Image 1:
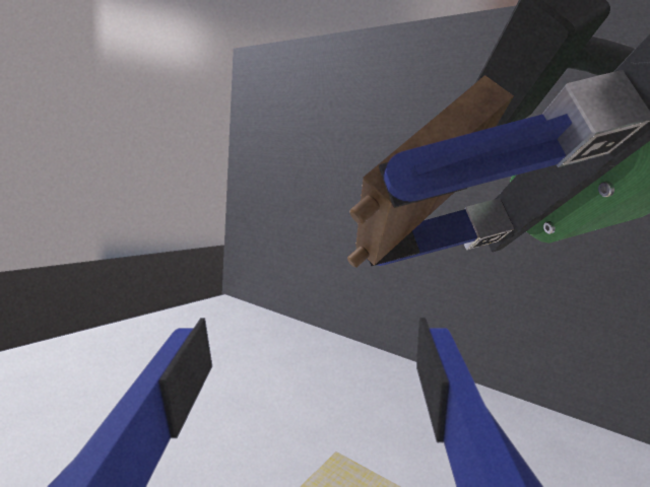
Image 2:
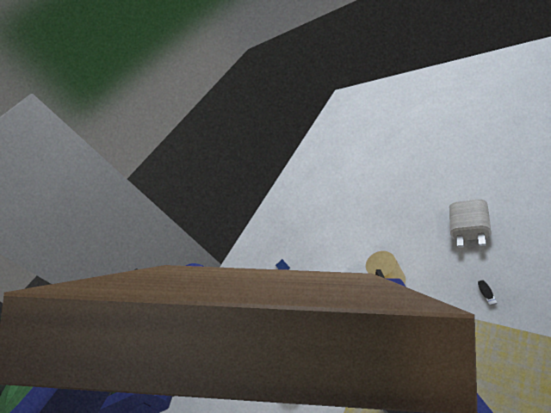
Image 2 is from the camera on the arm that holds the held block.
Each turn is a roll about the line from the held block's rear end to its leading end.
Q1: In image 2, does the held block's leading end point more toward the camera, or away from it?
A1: Away

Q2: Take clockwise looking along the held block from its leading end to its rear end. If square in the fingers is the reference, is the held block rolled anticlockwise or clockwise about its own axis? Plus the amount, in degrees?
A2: 2° anticlockwise

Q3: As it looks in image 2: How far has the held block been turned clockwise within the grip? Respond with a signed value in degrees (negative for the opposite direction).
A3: 2

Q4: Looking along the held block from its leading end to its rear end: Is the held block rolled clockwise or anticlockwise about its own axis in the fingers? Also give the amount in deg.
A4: 2° anticlockwise
